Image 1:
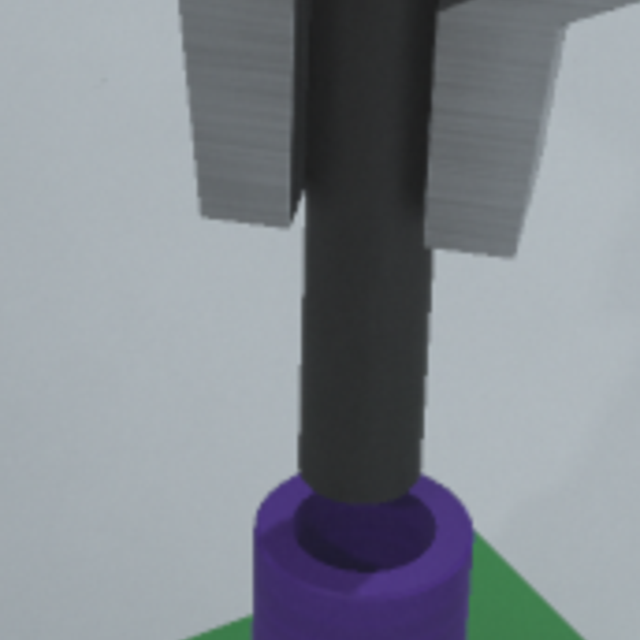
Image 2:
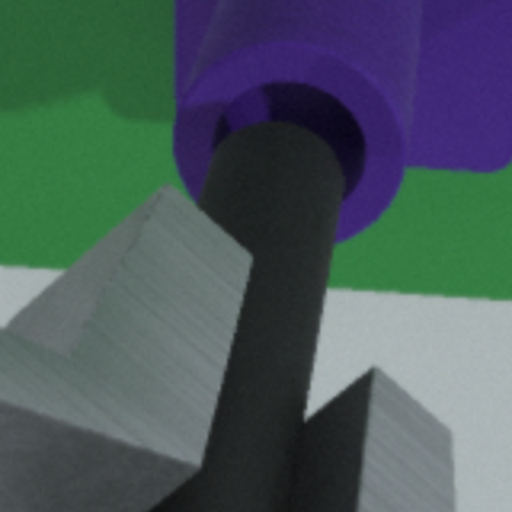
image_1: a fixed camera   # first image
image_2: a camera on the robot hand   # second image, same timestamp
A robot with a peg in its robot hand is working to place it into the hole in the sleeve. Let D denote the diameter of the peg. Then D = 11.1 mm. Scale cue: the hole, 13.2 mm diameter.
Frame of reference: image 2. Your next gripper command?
It's lined up and straight, so slide it straight in.
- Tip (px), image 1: x=359, y=466
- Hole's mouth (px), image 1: x=364, y=525
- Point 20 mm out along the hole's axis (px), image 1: x=372, y=347
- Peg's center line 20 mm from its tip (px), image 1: x=367, y=281
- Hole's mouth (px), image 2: x=289, y=151
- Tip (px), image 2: x=275, y=182
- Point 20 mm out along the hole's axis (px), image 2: x=260, y=272
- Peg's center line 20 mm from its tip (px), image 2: x=243, y=314
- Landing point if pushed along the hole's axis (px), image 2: x=284, y=145
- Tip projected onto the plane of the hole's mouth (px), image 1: x=357, y=523
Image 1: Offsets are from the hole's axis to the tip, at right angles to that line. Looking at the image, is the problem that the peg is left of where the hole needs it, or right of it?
It's left of it.
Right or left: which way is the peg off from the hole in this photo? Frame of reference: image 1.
It's off to the left.
